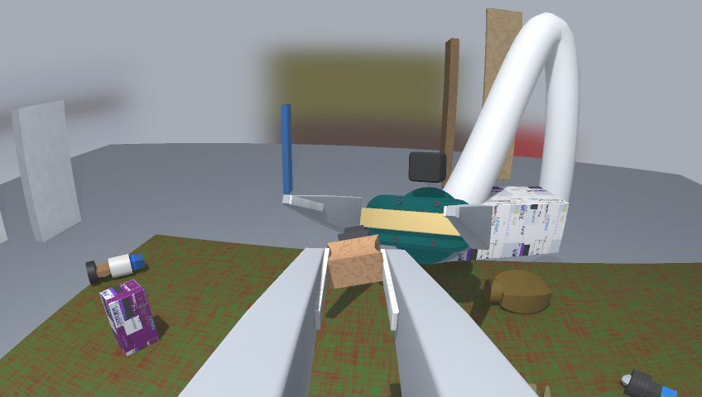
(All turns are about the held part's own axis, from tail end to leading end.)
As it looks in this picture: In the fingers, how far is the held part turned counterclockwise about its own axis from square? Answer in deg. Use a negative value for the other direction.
11
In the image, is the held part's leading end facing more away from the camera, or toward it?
away
